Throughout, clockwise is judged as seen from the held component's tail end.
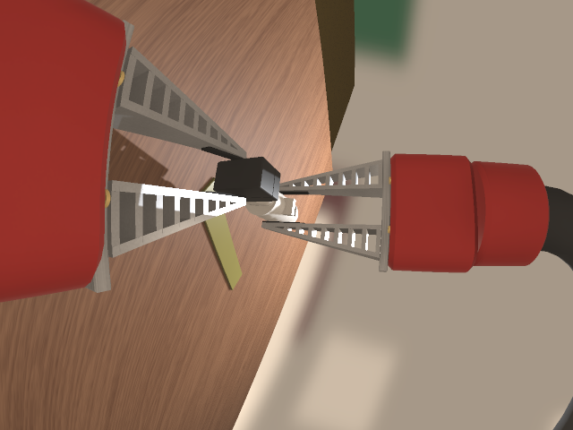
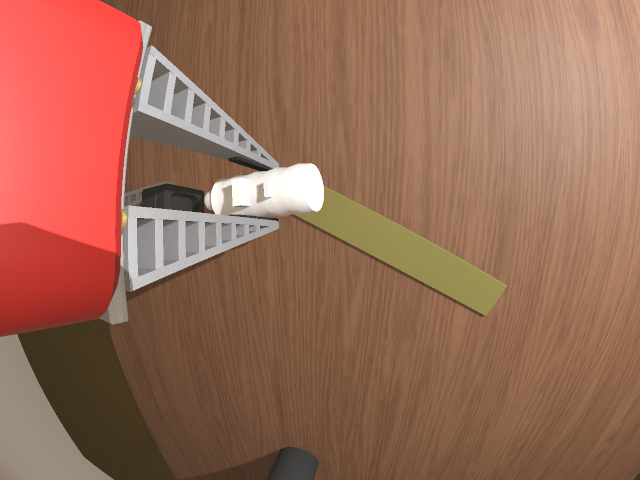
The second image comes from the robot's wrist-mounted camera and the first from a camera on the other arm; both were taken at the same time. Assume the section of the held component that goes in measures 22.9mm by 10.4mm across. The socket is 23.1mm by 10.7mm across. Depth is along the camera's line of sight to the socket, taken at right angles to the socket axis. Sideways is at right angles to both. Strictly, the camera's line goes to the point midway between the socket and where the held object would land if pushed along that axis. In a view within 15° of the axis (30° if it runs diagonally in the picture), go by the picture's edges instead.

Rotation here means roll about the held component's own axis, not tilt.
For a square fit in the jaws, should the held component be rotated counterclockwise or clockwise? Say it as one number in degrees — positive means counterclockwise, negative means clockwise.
-2
